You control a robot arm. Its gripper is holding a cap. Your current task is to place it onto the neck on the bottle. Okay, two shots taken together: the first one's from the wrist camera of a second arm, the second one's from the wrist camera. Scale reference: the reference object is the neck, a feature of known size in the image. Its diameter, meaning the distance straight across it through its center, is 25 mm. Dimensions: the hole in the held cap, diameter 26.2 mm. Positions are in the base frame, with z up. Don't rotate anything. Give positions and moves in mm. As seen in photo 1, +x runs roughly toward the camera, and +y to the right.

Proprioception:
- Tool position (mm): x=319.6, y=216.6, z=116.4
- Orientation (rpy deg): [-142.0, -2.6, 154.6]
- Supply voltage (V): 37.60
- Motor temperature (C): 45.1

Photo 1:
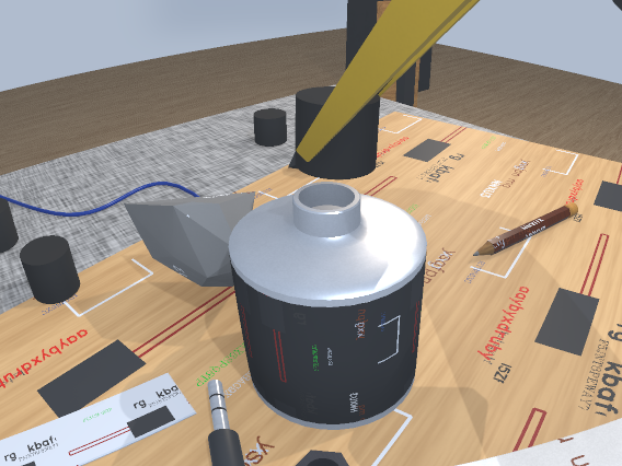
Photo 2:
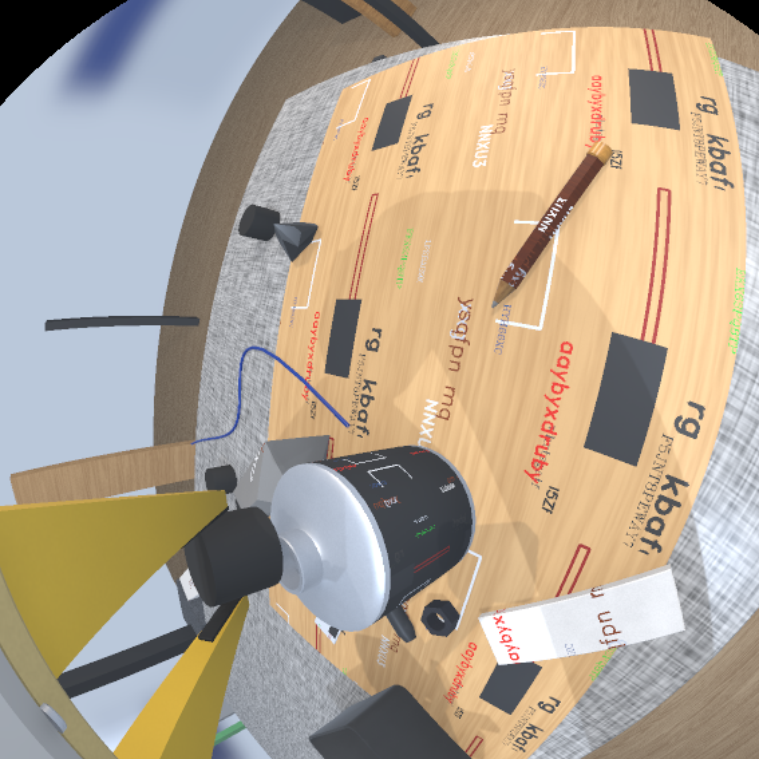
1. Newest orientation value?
[-142.0, -2.6, 154.6]
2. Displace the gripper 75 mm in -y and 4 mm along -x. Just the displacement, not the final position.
x=-4.0, y=-75.0, z=0.0
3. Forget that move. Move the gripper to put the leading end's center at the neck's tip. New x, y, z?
x=329.6, y=213.2, z=108.2
